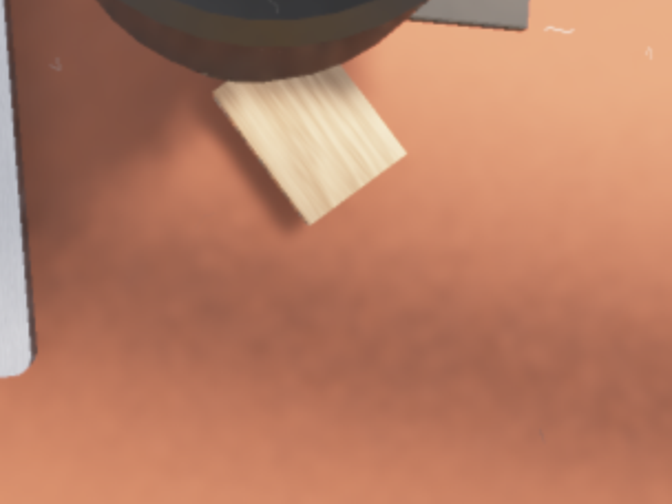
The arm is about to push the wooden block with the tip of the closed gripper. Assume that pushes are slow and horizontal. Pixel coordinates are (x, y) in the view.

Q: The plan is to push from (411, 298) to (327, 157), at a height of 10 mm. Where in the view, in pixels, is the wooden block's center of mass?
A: (306, 124)

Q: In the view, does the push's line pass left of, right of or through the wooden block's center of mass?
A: Through it

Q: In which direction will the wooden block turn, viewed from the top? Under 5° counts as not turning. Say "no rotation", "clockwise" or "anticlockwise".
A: no rotation
